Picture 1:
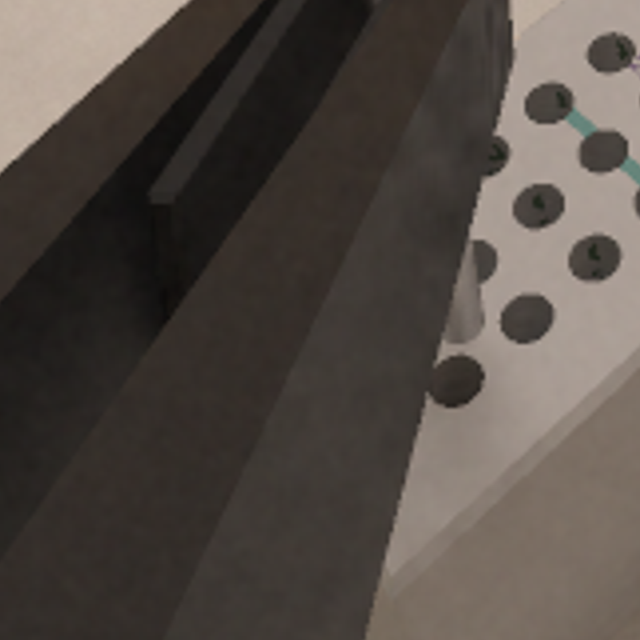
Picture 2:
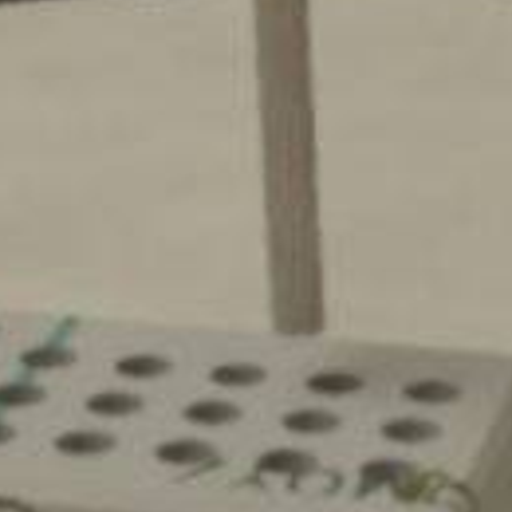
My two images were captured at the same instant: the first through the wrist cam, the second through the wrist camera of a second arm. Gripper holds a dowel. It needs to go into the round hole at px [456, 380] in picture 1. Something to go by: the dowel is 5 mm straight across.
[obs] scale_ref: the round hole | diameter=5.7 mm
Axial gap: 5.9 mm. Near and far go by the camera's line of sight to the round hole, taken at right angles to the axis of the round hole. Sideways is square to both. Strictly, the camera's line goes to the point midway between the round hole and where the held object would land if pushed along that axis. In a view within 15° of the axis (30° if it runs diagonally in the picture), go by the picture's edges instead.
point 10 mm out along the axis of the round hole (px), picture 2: [334, 283]
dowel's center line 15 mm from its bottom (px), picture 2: [289, 172]
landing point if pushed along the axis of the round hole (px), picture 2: [299, 387]
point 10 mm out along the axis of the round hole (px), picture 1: [439, 333]
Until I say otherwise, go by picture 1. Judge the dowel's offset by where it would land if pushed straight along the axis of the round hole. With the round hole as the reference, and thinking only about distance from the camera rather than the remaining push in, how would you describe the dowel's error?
Further from the camera than the target
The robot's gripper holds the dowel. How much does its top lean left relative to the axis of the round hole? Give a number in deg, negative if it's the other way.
-4
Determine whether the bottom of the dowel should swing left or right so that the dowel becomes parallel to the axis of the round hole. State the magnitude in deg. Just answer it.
4° right
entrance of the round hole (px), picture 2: [335, 383]
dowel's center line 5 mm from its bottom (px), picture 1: [455, 296]
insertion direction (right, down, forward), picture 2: [-0.03, 0.88, 0.47]
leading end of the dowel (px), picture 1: [460, 321]
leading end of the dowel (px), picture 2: [298, 329]
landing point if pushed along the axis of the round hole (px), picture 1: [469, 349]
